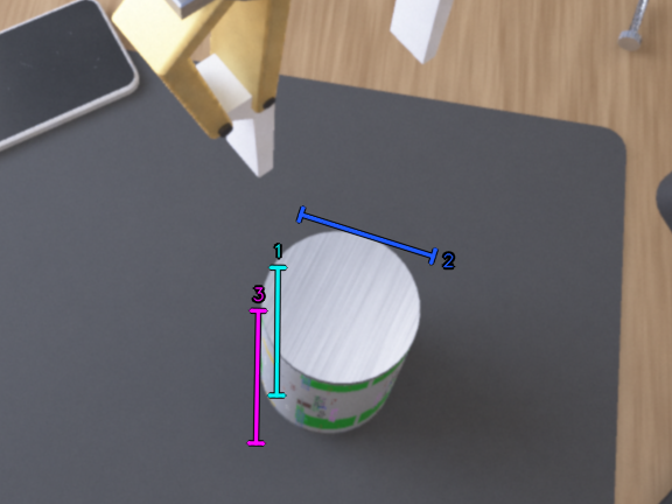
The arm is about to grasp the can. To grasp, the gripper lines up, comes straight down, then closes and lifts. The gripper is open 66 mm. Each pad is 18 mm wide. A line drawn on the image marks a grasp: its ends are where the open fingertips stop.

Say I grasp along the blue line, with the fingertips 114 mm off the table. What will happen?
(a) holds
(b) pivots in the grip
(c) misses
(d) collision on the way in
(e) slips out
c
